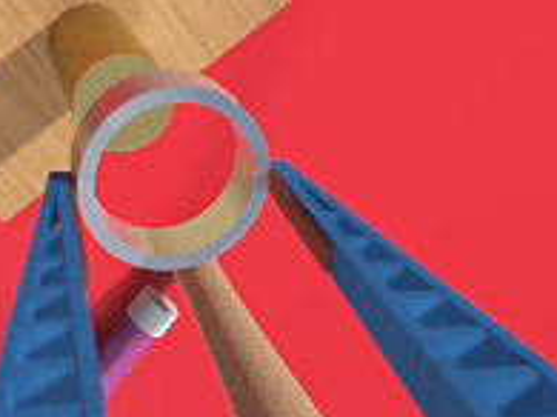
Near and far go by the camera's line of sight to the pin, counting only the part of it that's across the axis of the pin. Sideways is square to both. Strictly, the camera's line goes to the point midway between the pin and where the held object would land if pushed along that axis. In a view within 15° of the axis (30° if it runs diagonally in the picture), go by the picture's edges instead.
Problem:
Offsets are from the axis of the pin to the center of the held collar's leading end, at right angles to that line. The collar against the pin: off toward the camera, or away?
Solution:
away
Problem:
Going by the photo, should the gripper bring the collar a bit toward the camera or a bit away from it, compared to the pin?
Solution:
A bit toward the camera, 3.5 mm.
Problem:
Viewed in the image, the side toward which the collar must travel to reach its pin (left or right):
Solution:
Left
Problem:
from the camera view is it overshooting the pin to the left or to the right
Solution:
to the right
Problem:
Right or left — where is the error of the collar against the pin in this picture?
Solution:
Right
